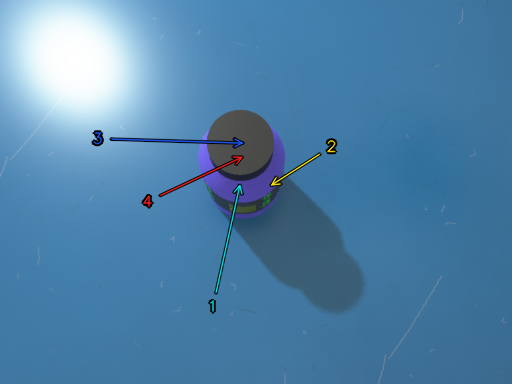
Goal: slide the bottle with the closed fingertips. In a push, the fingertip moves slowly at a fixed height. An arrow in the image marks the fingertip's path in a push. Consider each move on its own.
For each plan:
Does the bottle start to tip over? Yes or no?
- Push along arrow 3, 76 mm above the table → Yes
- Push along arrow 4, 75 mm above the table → Yes
